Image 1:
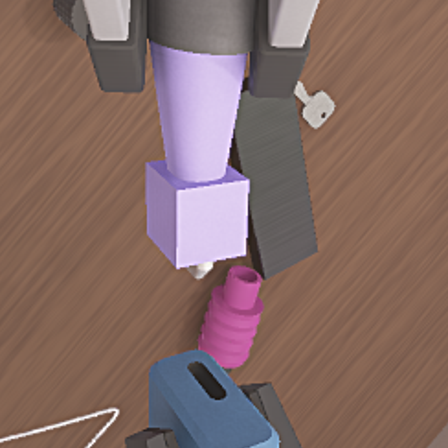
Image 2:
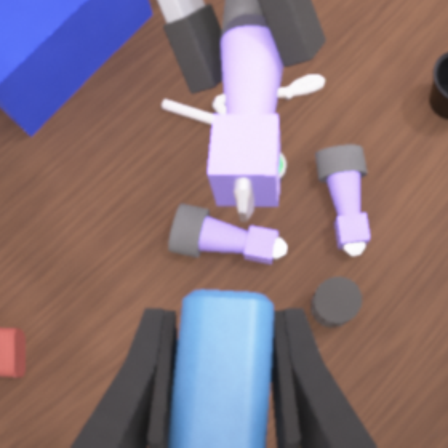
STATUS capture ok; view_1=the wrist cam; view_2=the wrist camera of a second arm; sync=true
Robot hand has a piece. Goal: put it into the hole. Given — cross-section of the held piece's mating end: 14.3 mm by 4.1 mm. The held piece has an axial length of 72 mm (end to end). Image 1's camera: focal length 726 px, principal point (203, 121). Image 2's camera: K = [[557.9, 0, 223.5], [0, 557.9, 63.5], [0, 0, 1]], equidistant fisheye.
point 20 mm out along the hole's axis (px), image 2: (247, 231)
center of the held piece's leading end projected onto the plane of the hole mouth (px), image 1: (190, 368)

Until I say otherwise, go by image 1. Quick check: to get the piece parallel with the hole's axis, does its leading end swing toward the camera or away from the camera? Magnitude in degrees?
2° away

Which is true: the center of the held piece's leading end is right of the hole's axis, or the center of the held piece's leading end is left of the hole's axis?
left
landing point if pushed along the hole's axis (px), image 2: (236, 319)
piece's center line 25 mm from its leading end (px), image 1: (196, 168)
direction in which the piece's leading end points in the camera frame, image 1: [-0.02, 0.96, 0.28]

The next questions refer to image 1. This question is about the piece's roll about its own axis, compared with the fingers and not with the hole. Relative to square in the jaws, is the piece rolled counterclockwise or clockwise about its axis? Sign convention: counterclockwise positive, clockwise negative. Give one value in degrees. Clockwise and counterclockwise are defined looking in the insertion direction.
24
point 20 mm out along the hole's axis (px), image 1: (210, 304)
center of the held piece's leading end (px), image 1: (194, 272)
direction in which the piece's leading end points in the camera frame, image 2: [-0.08, 0.78, -0.62]
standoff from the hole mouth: 25.6 mm

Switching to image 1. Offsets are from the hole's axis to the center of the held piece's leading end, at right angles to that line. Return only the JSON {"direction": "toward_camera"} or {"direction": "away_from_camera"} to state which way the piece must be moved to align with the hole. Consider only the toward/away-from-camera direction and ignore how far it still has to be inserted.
{"direction": "toward_camera"}
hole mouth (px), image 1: (206, 380)
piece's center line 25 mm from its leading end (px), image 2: (248, 131)
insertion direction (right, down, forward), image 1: [-0.04, 0.95, 0.31]
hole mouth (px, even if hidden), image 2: (241, 314)
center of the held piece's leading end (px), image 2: (243, 217)

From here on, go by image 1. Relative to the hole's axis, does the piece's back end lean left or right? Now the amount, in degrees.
1° left
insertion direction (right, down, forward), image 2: [-0.07, 0.80, -0.60]
